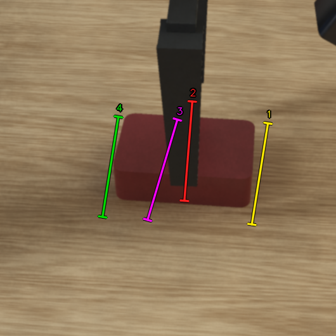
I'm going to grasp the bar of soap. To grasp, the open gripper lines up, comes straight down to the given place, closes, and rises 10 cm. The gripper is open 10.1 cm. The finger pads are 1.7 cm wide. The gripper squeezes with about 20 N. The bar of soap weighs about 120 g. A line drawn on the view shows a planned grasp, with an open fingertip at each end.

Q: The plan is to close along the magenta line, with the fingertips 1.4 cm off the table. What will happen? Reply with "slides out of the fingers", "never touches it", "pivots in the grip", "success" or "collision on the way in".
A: success
